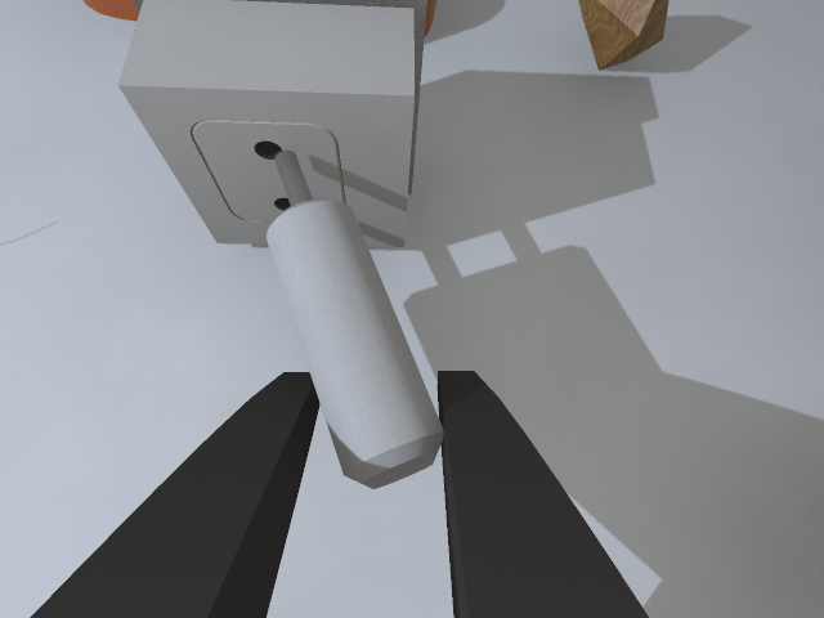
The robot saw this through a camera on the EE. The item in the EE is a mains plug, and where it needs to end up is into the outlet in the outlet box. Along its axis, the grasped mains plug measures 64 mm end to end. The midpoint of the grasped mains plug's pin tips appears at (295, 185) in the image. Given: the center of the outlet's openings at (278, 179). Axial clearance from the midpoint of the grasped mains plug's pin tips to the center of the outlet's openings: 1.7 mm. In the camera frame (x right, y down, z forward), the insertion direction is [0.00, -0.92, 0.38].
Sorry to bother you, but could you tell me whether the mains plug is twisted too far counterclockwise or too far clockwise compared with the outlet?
Counterclockwise

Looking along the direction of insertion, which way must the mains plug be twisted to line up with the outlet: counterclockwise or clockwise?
clockwise

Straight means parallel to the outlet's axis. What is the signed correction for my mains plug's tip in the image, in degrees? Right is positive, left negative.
20°

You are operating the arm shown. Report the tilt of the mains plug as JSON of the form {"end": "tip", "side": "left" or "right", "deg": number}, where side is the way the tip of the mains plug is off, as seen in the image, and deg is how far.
{"end": "tip", "side": "left", "deg": 20}

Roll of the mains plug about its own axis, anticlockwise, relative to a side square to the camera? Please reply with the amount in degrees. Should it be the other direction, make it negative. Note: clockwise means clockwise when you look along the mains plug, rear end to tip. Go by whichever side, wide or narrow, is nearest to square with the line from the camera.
0

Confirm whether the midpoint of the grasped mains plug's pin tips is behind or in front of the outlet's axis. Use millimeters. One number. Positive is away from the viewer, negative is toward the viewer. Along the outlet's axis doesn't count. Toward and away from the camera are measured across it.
-1.4

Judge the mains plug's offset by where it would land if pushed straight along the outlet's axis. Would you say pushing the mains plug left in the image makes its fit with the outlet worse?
No
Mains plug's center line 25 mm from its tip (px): (331, 281)
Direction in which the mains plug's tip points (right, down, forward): [-0.37, -0.86, 0.35]
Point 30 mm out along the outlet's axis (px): (263, 305)
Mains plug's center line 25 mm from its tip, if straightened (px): (284, 289)
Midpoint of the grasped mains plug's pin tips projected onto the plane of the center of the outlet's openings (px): (296, 179)
